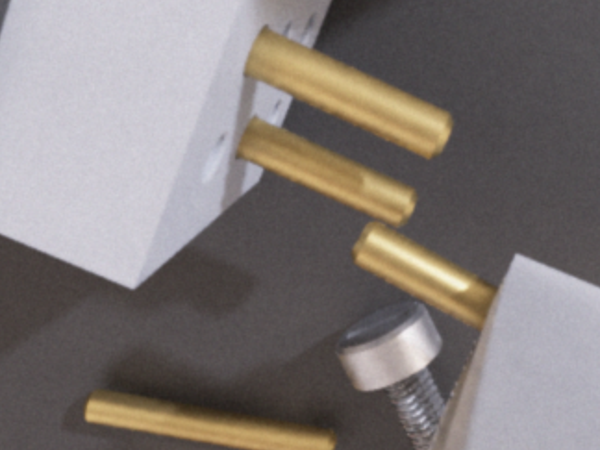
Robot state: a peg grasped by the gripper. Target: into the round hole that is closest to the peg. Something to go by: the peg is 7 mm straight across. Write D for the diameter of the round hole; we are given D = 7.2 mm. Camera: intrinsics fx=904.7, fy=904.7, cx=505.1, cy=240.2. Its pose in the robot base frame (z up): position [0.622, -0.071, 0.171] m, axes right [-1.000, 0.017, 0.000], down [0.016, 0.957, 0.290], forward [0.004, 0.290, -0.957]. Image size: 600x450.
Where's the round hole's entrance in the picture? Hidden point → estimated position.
x=215, y=157

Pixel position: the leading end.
x=358, y=238

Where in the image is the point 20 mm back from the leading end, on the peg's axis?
x=477, y=303

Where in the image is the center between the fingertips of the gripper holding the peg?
x=545, y=325

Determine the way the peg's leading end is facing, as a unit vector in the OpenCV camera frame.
[-0.86, -0.48, -0.15]

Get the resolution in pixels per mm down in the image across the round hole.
7.1

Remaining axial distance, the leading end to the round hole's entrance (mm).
22.8 mm

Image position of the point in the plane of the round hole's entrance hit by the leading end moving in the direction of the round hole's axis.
x=211, y=173

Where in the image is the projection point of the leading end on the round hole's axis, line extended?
x=365, y=223

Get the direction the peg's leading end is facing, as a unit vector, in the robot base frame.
[0.86, -0.52, 0.00]

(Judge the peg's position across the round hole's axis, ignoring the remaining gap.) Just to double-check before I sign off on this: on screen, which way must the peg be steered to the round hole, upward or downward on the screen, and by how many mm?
Upward, 2.3 mm

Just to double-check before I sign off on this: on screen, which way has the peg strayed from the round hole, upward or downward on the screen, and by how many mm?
Downward, 2.3 mm

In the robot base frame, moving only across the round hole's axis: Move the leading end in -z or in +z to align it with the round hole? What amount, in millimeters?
+z, 1.3 mm

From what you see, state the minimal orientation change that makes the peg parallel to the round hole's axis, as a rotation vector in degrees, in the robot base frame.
[0, 0, 5]

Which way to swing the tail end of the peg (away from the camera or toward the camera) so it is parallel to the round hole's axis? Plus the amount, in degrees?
toward, 1.6°

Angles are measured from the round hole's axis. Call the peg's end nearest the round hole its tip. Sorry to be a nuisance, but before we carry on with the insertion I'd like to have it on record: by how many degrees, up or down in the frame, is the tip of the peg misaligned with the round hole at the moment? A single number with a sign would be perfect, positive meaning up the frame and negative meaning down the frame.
+4.7°

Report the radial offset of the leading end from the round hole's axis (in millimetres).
3.2 mm
